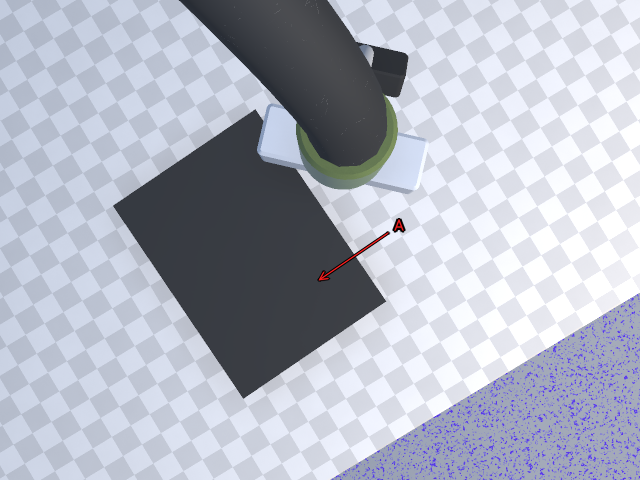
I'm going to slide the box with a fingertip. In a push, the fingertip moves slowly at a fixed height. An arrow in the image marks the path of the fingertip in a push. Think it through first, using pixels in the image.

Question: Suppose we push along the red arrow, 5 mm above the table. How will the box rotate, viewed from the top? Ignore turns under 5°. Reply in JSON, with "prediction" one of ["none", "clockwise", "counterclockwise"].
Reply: Center of mass: (251, 253)
Path: (388, 233) to (319, 279)
Looking along the push, its line passes 53 mm left of the center of mass.
Pushing on the left turns it clockwise.
Answer: {"prediction": "clockwise"}
